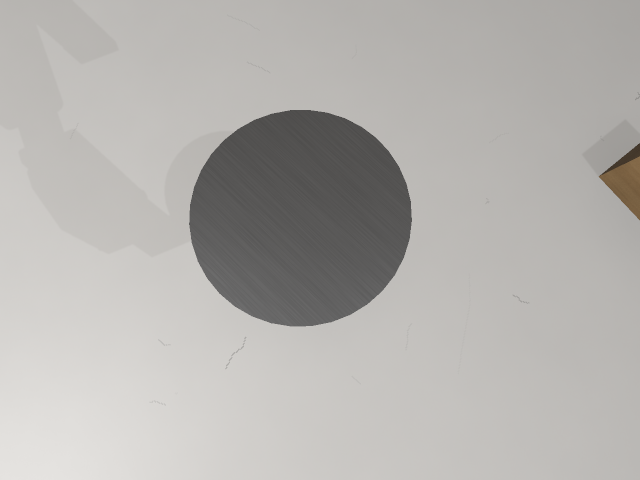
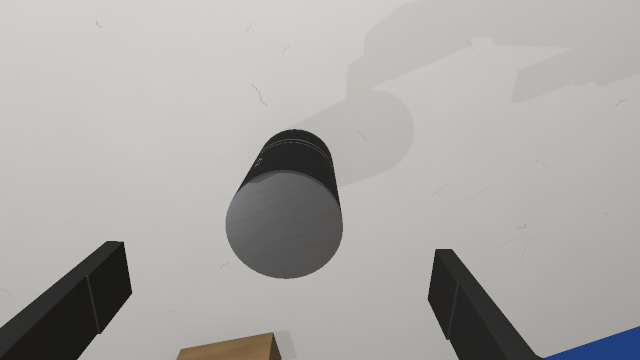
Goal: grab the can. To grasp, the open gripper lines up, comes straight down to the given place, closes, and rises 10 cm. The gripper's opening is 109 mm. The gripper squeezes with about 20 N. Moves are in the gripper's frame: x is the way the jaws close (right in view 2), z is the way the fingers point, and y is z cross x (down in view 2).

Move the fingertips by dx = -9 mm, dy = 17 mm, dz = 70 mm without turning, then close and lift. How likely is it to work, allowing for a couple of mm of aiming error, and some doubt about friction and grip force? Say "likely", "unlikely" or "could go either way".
could go either way
